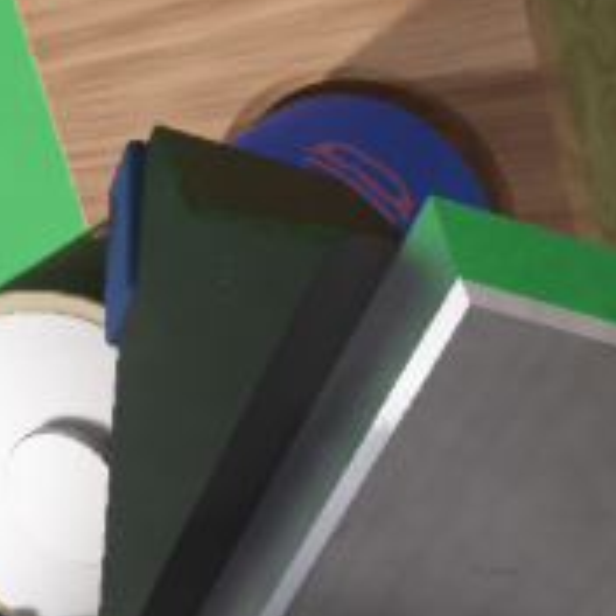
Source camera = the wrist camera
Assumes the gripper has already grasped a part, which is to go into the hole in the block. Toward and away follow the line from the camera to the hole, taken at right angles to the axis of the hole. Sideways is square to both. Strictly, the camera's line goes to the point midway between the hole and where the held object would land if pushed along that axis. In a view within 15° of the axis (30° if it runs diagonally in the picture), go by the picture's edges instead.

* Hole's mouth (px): [355, 221]
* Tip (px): [352, 232]
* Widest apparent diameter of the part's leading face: 288 px
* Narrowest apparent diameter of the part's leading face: 251 px
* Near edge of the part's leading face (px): [444, 136]
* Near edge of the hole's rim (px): [447, 125]
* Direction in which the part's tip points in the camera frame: [0.47, -0.30, 0.83]
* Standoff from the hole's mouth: 4.6 mm
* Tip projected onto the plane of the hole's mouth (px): [365, 218]
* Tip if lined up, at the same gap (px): [341, 236]
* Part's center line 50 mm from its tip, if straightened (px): [141, 454]
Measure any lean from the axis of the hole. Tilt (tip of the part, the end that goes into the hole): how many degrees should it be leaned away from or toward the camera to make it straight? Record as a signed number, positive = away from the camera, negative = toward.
-3°
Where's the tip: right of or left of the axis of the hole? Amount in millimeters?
Right, 0.6 mm
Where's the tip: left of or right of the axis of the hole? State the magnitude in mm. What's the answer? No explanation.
Right, 0.6 mm
